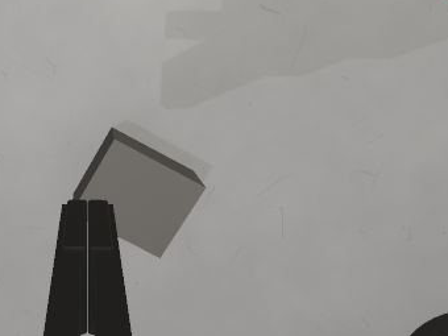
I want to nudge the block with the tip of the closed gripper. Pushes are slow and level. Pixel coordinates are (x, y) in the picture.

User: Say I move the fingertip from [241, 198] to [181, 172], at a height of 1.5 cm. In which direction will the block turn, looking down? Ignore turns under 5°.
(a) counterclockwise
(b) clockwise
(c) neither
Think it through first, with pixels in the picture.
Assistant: In the picture, it goes mostly left.
The center of mass is at [135, 190].
The push's line passes above the center of mass.
Pushing left, above the center of mass, turns it counterclockwise.
Answer: a
